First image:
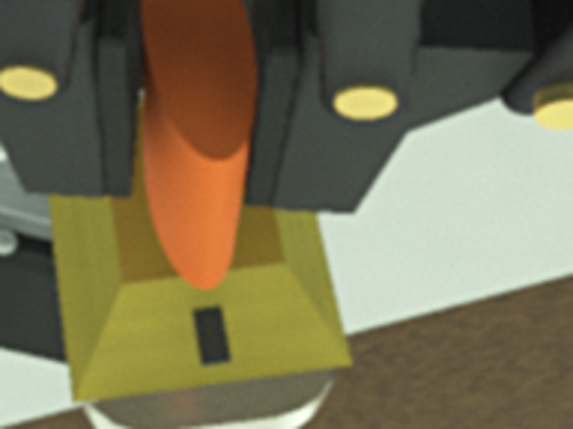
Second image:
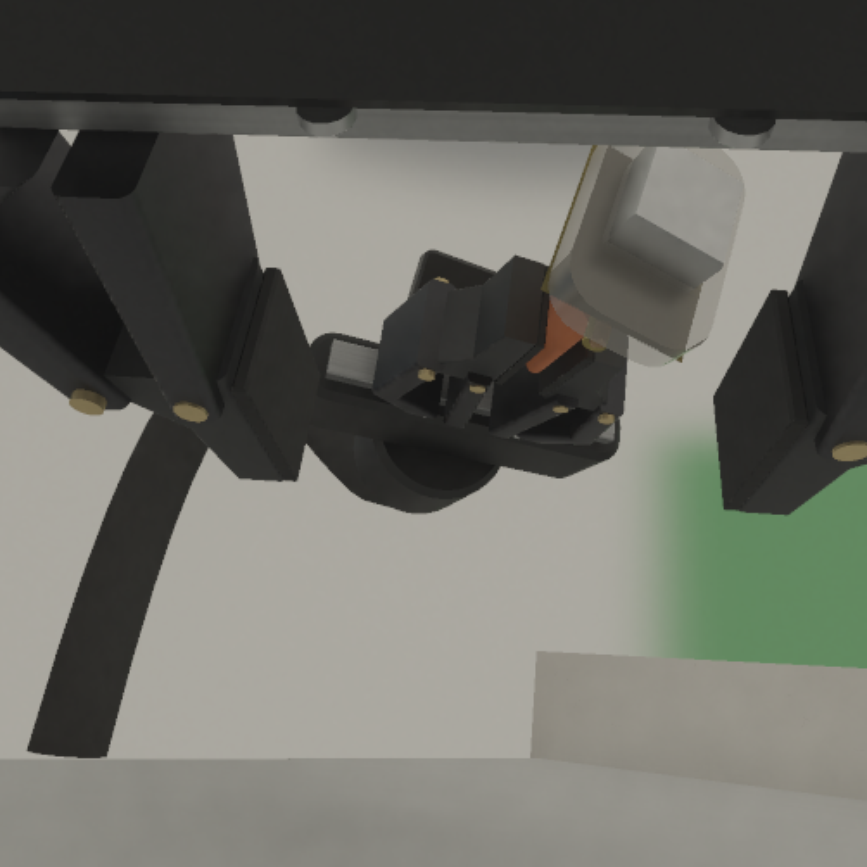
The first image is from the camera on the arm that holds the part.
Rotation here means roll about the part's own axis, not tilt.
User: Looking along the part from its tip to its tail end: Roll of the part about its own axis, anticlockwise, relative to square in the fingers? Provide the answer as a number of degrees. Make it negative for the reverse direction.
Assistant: -12
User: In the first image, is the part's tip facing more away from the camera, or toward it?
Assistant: away
